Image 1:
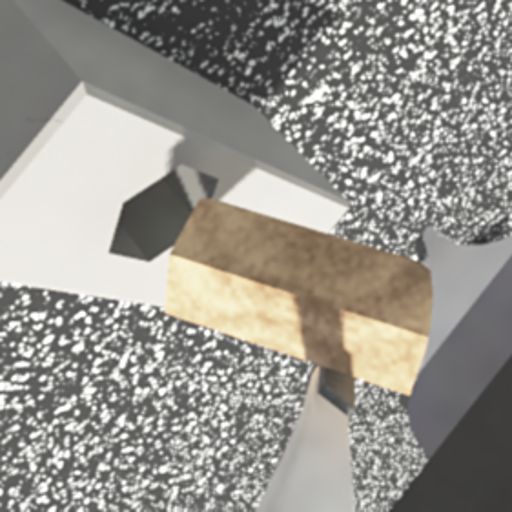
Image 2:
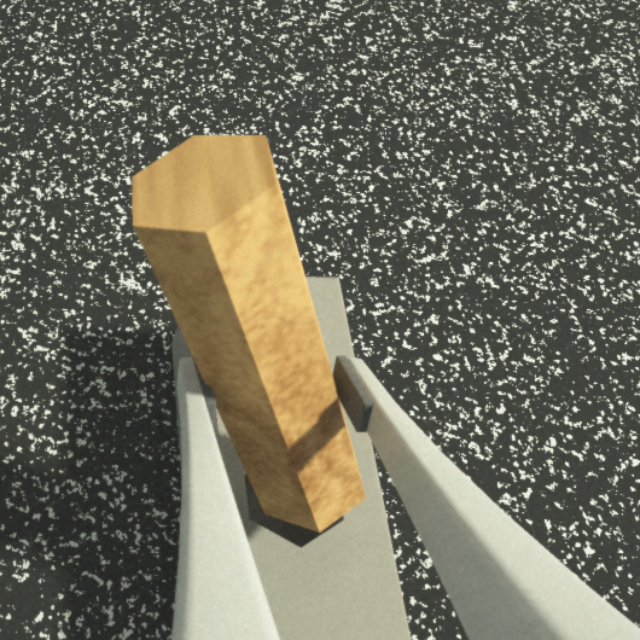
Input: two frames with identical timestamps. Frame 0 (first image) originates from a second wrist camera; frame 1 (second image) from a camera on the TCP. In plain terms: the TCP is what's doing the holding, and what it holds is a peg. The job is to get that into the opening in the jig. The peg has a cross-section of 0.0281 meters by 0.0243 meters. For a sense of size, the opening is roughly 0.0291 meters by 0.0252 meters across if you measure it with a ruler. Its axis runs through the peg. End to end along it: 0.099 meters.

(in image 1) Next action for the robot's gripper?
Swing the peg's tail end 29.7° left and 7.7° closer to the camera, pivoting on its tip. Shift the peg 0.9 mm farther from the camera. Then push it straight in.
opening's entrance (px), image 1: (165, 215)
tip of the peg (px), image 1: (194, 254)
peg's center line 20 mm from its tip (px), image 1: (280, 282)
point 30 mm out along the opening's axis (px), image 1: (241, 308)
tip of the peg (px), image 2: (309, 481)
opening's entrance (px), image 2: (292, 492)
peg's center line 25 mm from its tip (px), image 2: (289, 425)
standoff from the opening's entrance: 13.4 mm
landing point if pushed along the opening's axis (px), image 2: (293, 495)
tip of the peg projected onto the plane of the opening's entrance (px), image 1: (162, 214)
